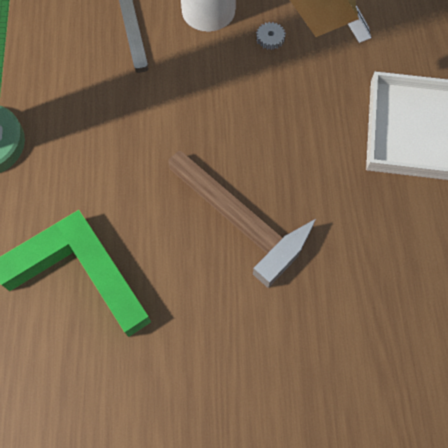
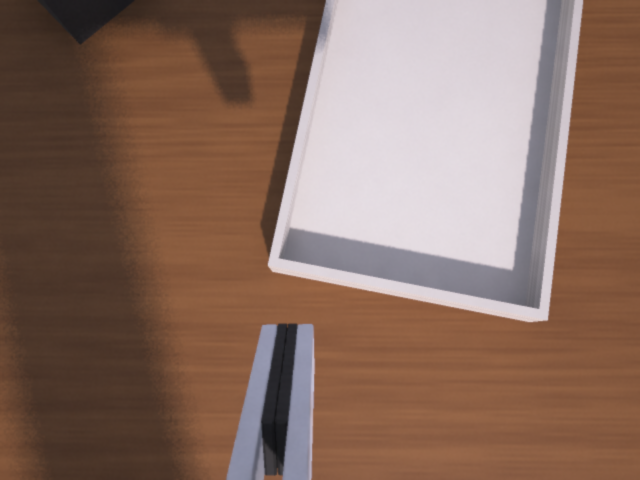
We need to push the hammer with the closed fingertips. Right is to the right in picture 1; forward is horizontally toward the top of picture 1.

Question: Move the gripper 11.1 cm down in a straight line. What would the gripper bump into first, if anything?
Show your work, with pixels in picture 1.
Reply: Path of the gripper's tip: (364, 35) to (344, 95)
Height above the table: 10.8 cm to -0.3 cm
After 10.7 cm, a finger hits the table at (341, 96).
Answer: The table
